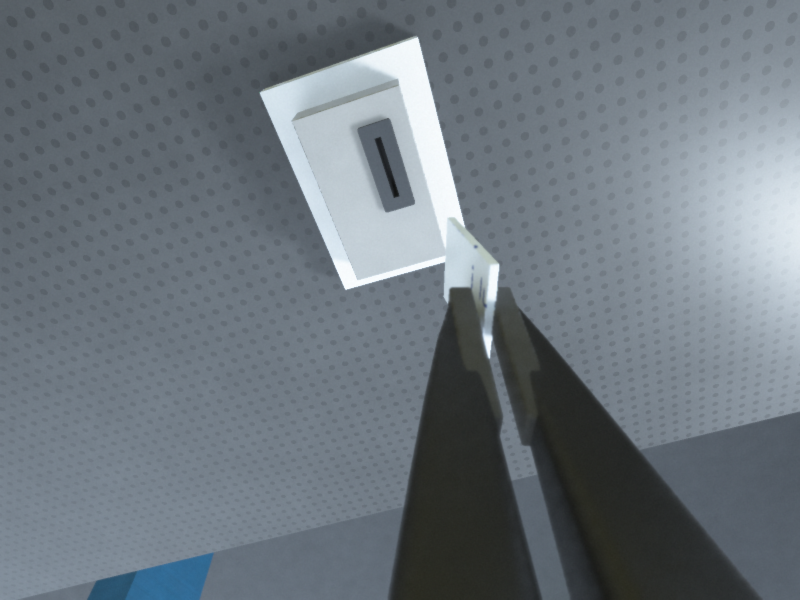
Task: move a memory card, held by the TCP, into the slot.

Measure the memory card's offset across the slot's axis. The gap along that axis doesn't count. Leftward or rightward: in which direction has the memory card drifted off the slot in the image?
Rightward

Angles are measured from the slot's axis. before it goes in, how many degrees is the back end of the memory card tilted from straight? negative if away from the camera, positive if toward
+3°

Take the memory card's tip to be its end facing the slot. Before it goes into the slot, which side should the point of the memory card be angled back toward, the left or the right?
It should be angled back toward the right.

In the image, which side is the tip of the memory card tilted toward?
Left

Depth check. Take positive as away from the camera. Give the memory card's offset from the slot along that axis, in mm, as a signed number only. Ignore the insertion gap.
+8.0

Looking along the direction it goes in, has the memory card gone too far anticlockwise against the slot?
No

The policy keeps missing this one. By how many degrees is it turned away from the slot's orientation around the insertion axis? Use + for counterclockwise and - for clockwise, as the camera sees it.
-17°

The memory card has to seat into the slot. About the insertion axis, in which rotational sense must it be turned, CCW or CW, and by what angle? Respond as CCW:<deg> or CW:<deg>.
CCW:17
